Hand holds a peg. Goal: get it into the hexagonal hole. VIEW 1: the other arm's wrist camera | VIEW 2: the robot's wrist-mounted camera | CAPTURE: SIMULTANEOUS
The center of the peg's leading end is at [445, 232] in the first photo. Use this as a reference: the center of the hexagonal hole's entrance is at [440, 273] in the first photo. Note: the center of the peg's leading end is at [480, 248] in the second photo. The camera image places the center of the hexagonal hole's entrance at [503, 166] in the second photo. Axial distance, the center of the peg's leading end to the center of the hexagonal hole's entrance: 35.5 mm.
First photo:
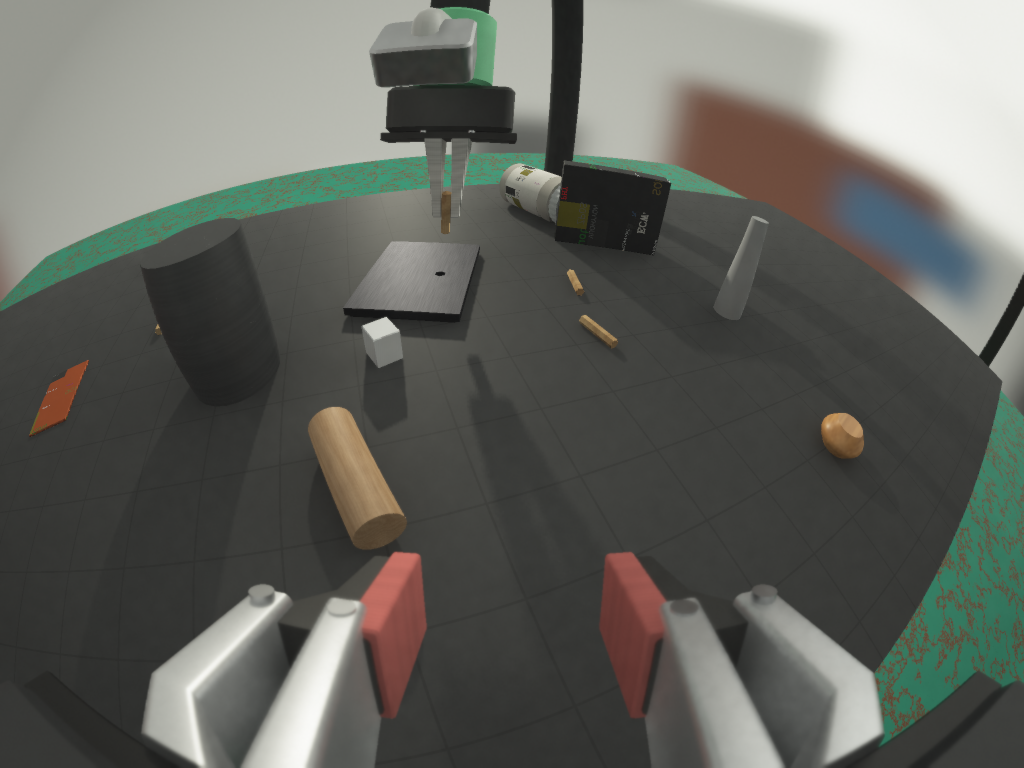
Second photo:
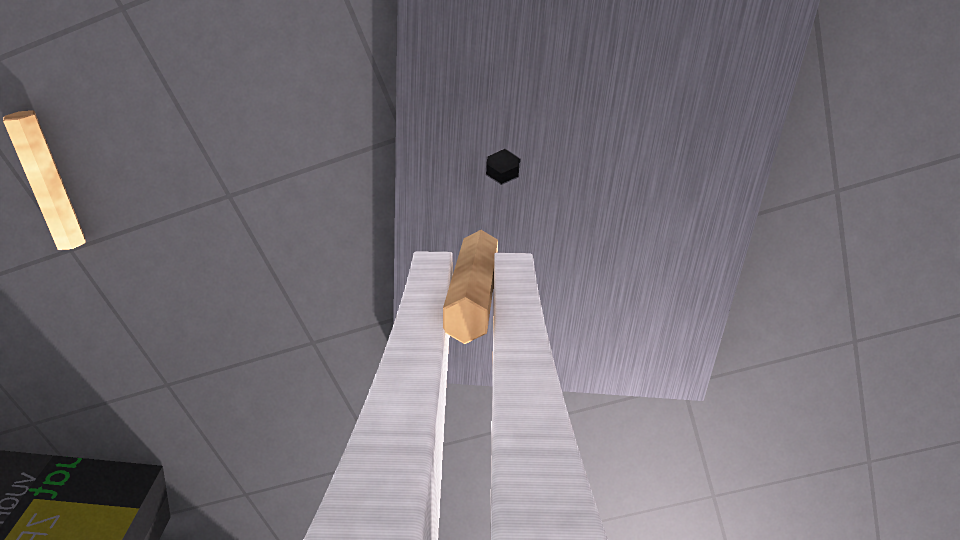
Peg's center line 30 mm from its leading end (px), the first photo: [446, 197]
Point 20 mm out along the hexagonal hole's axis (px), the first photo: [439, 251]
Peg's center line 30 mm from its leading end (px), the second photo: [467, 309]
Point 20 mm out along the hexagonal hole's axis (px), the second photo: [503, 202]
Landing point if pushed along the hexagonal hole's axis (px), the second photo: [483, 176]
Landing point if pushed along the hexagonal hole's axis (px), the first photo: [446, 272]

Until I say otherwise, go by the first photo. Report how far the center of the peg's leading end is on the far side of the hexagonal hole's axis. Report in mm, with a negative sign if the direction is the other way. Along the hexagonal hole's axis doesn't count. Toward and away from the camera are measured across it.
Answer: +1.8

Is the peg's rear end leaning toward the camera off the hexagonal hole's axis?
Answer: Yes

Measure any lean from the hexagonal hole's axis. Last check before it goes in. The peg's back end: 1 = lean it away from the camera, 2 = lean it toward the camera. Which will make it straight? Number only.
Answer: 1

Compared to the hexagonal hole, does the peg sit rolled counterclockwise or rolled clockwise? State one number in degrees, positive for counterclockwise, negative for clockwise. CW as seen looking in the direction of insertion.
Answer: +4

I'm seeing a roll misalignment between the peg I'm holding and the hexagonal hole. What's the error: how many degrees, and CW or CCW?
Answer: 4° CCW

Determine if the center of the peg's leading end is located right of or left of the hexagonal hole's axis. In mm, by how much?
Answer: Right, 4.7 mm

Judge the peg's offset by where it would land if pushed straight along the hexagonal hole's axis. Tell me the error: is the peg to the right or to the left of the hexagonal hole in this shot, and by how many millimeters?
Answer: To the right, 4.7 millimeters

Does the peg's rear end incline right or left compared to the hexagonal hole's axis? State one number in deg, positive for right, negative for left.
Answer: +1

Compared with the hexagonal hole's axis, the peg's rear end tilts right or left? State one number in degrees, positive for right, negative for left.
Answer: +1

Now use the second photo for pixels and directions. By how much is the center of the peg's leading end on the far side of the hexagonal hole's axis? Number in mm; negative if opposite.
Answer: +2.4
